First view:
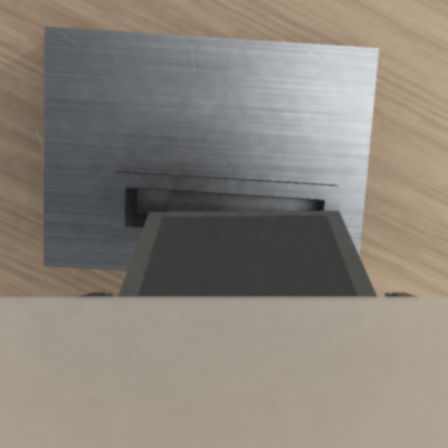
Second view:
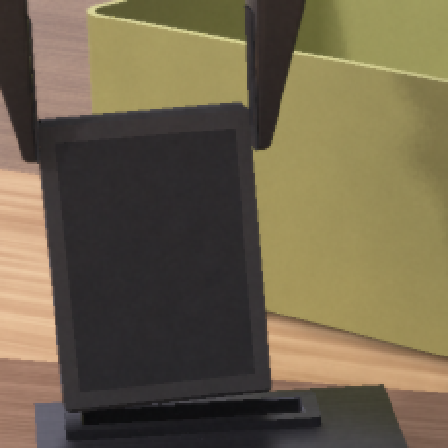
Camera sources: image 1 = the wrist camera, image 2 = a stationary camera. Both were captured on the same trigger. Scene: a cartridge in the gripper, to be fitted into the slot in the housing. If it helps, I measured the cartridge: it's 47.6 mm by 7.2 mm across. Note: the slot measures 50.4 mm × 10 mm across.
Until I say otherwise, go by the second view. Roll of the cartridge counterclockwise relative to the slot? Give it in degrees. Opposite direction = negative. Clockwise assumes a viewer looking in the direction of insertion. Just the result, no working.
4
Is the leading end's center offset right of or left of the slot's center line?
Left
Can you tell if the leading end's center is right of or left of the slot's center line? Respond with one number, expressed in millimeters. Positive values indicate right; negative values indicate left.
-5.5
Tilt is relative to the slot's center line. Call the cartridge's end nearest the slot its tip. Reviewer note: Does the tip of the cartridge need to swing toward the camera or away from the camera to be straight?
The tip needs to swing 7° away from the camera.
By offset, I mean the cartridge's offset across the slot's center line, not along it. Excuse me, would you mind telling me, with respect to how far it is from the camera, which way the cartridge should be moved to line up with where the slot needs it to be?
Nearer the camera
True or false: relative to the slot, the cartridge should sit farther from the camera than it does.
False
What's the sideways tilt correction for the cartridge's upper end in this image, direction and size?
Right, 2°
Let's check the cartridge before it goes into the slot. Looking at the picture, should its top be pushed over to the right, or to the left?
Right
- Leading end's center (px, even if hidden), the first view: [244, 223]
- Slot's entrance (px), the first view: [224, 213]
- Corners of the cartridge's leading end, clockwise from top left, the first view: [154, 214], [334, 213], [333, 232], [155, 233]
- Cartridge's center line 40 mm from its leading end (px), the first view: [246, 286]
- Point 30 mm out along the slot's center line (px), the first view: [217, 239]
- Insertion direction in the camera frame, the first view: [0.00, -0.20, 0.98]
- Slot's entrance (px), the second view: [192, 410]
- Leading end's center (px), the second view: [168, 400]
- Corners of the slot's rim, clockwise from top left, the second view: [81, 409], [298, 397], [303, 411], [83, 424]
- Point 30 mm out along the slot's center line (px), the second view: [187, 287]
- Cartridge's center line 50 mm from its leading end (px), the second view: [148, 186]
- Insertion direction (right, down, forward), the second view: [-0.01, 0.93, 0.37]
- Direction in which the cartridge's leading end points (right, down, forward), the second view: [0.05, 0.96, 0.27]
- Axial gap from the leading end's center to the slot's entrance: 2.2 mm
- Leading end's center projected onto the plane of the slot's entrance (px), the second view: [168, 409]
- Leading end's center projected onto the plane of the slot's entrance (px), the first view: [244, 222]
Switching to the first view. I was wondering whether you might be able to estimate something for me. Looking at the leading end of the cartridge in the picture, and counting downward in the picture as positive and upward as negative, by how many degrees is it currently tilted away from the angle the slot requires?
-7°
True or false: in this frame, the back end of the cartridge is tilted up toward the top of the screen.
False
